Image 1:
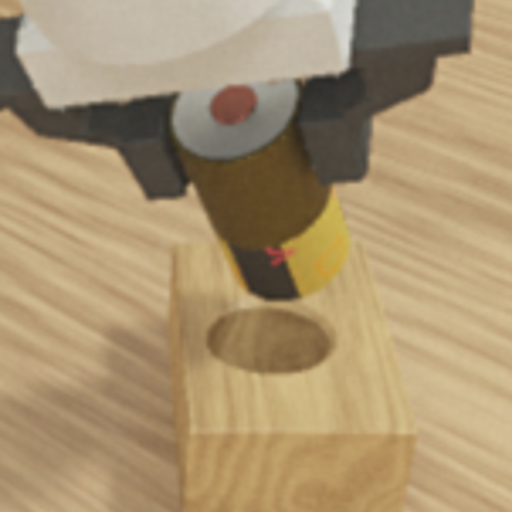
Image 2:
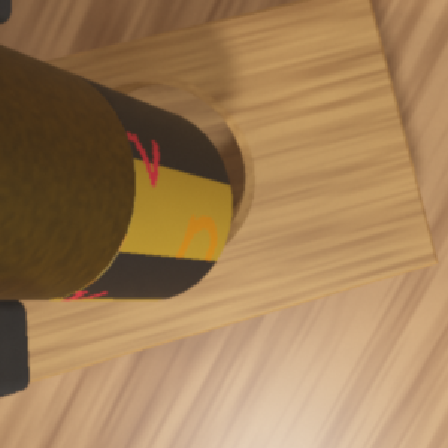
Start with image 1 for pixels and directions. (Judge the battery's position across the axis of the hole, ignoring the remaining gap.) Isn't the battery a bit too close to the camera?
No
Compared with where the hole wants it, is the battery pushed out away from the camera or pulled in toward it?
Pushed out
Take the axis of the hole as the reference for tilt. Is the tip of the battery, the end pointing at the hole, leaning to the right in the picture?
Yes
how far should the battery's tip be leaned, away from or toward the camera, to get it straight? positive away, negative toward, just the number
-26°
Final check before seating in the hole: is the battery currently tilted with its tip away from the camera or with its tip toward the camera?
It is tilted with its tip 26° away from the camera.
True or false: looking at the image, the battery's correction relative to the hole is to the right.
False
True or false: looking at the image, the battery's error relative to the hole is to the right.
True
